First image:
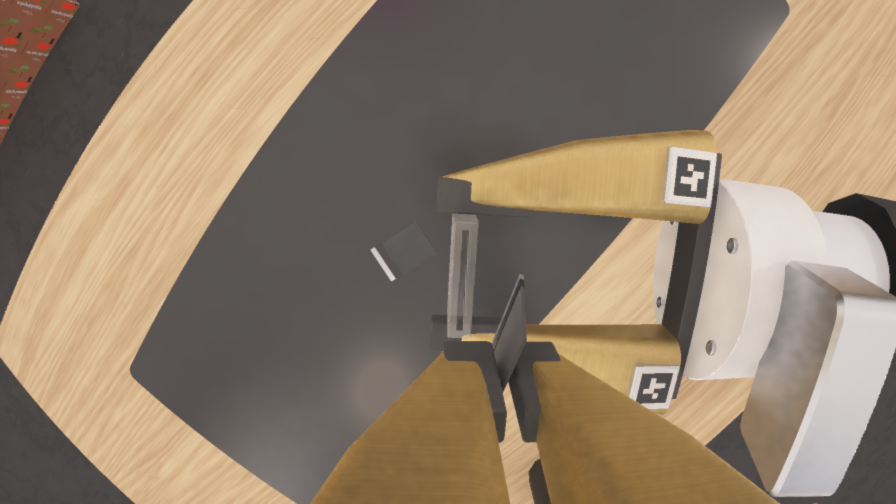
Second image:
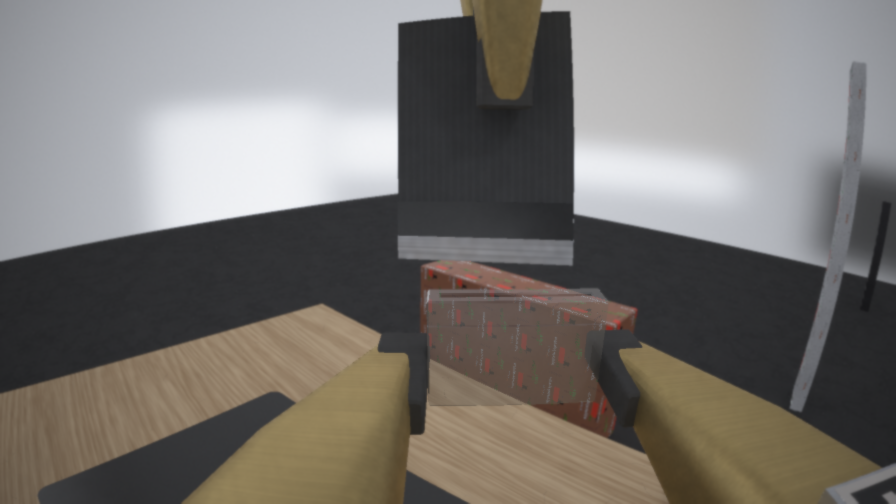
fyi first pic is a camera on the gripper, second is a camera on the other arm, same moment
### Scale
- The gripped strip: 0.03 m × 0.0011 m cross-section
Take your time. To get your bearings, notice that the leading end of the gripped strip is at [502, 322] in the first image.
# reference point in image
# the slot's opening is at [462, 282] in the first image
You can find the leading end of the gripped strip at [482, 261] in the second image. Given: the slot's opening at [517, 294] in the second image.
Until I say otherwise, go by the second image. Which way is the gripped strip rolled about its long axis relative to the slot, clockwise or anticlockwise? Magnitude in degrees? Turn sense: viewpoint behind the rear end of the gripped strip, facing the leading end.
clockwise, 15.7°
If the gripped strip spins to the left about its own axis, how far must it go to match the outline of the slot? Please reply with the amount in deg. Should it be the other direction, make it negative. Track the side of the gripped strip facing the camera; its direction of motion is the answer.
-15.7
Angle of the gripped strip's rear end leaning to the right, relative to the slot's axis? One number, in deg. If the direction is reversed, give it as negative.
-1.2
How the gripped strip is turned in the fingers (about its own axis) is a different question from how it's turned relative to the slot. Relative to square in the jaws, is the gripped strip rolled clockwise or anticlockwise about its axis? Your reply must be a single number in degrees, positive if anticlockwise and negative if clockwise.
-16.9
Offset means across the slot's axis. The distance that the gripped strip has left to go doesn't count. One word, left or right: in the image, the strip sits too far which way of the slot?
left
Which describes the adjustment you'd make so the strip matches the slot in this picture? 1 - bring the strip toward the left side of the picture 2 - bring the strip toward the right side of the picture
2
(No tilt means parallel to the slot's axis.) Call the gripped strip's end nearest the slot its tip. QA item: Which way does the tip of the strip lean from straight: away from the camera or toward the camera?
The tip leans 7.8° toward the camera.
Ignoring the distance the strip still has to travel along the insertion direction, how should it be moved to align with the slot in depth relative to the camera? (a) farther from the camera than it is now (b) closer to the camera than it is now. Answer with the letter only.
a
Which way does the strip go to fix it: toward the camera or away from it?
Away from the camera, 12 mm.
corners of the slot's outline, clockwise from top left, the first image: [463, 230], [468, 231], [462, 330], [456, 330]
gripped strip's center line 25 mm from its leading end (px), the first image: [499, 364]
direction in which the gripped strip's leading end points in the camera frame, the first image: [0.13, -0.24, 0.96]
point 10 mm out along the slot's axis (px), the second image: [520, 245]
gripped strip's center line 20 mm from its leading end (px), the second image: [483, 141]
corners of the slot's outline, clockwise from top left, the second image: [440, 293], [590, 292], [593, 295], [440, 296]
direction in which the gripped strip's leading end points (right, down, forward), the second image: [0.00, 0.99, 0.14]
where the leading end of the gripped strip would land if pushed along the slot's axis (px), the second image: [481, 317]
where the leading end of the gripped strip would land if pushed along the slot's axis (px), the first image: [498, 309]
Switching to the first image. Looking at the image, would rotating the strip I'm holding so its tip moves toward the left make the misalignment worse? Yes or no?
No
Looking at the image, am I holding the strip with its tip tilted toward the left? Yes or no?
No
